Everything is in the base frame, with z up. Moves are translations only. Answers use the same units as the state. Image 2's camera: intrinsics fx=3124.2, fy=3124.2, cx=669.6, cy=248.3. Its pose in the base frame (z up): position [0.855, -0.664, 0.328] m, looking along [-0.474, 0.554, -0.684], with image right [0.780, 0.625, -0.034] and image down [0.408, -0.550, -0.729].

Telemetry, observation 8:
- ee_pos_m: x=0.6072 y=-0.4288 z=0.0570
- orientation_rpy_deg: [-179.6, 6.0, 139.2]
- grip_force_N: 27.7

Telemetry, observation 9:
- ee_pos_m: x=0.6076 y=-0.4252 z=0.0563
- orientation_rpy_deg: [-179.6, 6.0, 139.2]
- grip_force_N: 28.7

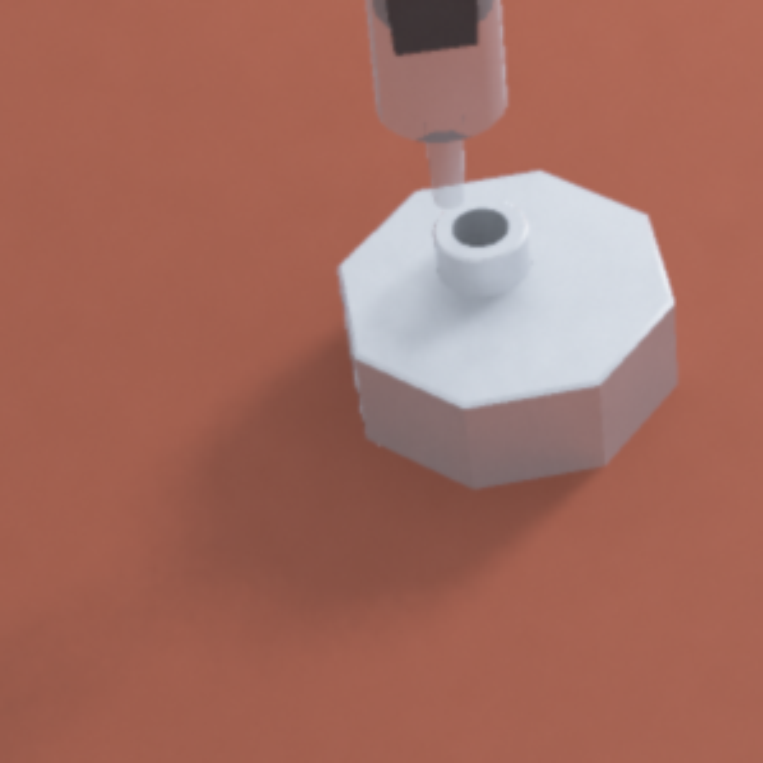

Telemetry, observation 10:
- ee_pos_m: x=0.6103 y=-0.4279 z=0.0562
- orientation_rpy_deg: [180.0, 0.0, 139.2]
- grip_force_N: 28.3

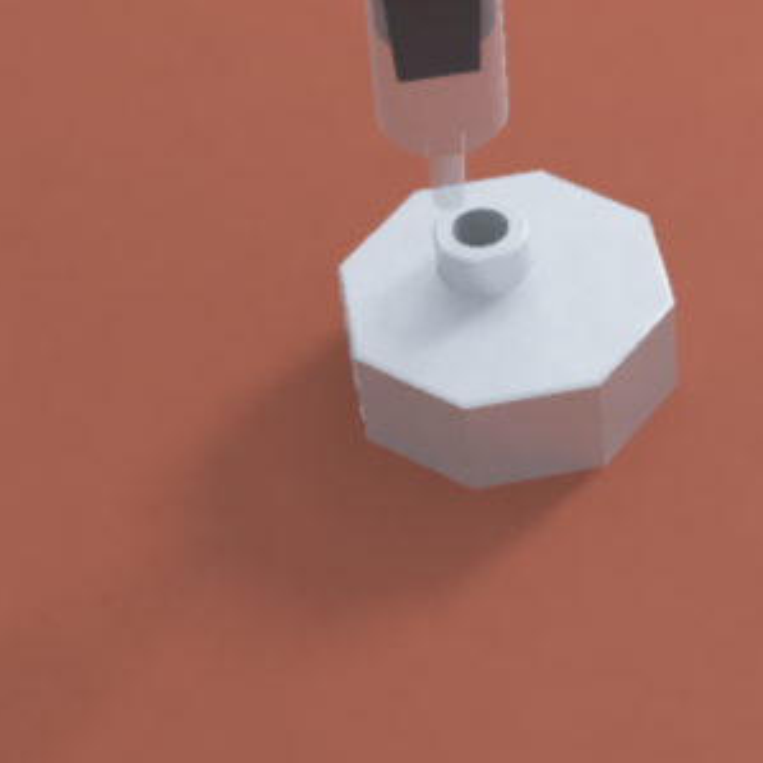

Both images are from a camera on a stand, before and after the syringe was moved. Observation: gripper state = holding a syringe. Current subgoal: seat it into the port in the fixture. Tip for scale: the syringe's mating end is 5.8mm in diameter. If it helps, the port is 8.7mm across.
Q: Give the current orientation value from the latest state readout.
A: [180.0, 0.0, 139.2]
